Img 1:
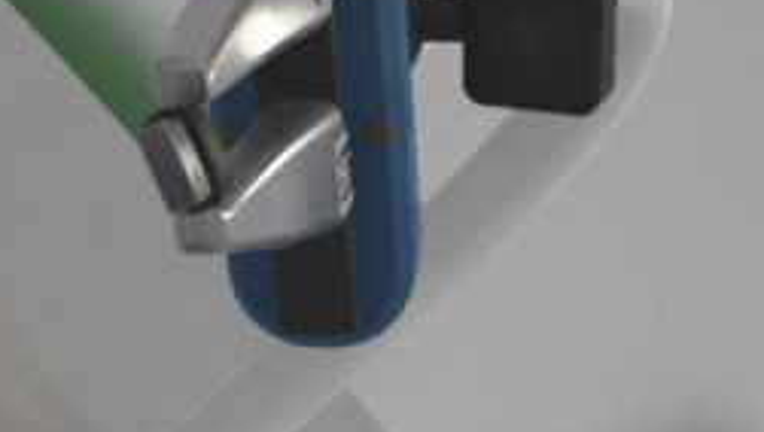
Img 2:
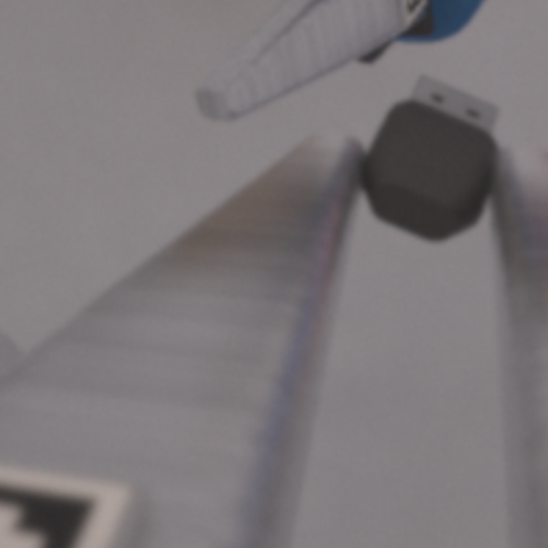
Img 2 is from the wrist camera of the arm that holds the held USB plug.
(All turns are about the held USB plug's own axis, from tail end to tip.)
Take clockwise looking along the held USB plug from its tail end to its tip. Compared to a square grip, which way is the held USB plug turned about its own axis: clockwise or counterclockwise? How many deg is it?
clockwise, 18°
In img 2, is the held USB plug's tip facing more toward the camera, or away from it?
away
